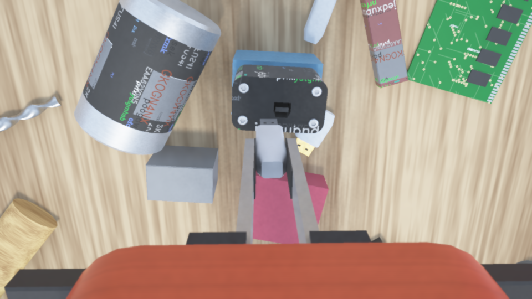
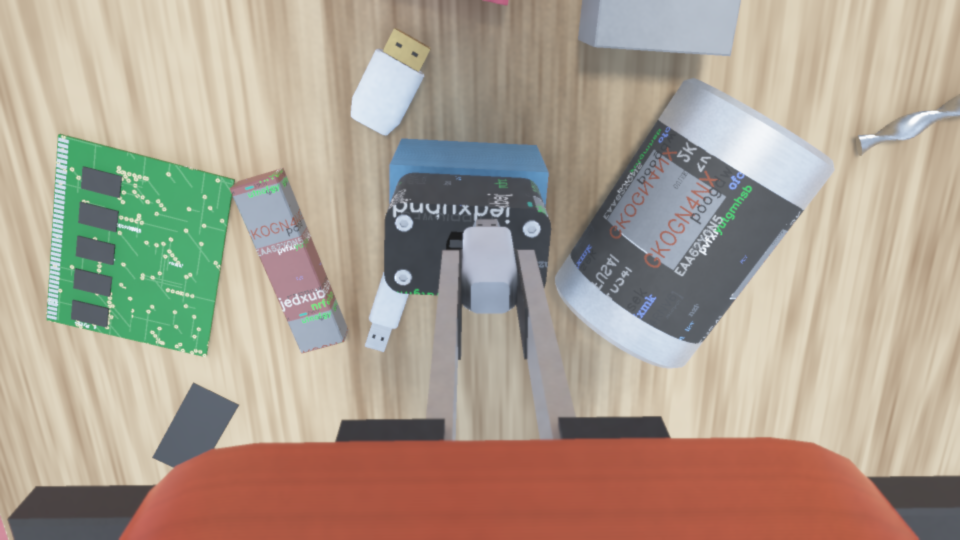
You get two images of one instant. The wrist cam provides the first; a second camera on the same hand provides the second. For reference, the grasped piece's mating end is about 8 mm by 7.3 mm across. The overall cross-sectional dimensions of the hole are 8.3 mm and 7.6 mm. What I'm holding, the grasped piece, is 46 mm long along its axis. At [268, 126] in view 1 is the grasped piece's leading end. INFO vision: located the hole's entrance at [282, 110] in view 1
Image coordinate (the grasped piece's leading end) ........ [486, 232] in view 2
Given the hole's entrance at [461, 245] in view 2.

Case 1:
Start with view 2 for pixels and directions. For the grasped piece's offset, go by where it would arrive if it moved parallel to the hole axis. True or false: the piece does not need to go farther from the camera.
False
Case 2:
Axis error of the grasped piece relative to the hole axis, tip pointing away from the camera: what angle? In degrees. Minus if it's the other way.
2.0
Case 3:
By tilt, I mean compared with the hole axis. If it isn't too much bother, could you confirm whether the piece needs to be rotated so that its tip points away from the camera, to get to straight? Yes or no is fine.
No
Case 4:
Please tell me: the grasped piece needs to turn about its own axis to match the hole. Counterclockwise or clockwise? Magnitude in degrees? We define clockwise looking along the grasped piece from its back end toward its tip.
Clockwise, 3.3°
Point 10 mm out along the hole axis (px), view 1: [283, 116]
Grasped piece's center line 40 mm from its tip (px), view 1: [271, 162]
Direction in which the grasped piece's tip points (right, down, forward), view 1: [-0.02, -0.40, 0.92]
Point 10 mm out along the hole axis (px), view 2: [460, 257]
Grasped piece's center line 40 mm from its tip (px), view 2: [489, 286]
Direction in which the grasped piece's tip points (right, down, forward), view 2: [0.00, -0.33, 0.94]
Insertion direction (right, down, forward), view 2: [-0.01, -0.37, 0.93]
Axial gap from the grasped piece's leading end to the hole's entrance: 6.7 mm
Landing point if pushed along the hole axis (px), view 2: [485, 224]
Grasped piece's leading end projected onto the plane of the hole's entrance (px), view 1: [268, 121]
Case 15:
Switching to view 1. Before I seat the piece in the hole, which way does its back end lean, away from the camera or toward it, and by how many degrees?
Away from the camera, by 2.1 degrees.
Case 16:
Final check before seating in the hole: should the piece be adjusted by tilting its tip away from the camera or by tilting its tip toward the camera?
It should be adjusted by tilting its tip 2.1° away from the camera.
